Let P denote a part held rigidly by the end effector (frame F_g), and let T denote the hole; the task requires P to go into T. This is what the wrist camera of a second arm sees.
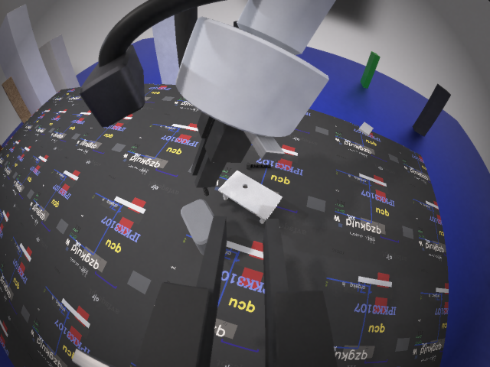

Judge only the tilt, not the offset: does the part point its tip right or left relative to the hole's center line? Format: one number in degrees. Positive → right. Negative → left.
3
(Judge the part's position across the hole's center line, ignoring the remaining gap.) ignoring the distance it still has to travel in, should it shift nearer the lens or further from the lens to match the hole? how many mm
further from the lens, 12.8 mm
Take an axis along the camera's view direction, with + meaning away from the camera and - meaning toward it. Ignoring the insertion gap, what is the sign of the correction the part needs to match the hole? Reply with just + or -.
+
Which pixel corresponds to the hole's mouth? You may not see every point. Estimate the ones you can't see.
(245, 186)
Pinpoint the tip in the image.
(206, 194)
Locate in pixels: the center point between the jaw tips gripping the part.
(202, 179)
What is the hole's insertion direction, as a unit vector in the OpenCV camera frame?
[-0.04, 0.56, 0.83]
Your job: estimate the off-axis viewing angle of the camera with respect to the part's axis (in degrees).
32
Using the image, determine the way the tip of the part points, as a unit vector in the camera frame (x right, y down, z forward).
[0.01, 0.52, 0.85]
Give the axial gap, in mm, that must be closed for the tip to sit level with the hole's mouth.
7.2 mm
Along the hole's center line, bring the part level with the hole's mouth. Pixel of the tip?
(207, 197)
